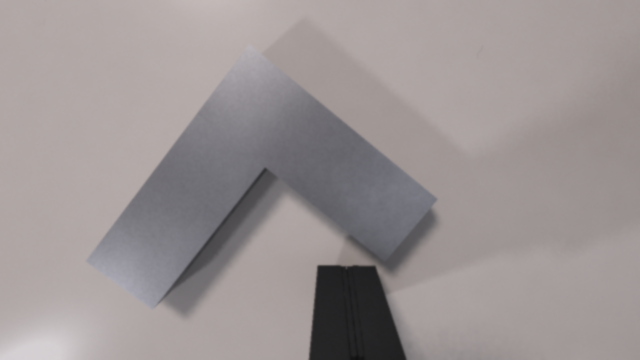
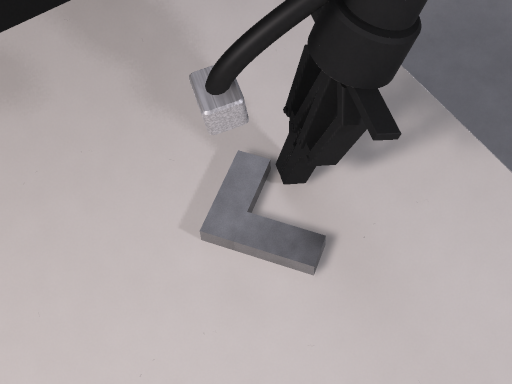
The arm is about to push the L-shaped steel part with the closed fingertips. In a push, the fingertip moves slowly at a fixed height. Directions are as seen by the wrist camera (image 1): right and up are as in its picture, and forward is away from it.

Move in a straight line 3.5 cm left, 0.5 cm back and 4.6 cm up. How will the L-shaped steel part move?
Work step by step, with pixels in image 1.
The push goes from (345, 286) to (234, 146).
In image 1, it goes mostly up.
The center of mass is at (258, 180).
The push's line passes through the center of mass.
Pushing up, through the center of mass, slides it with almost no turn.
Answer: It slides along with almost no turn.
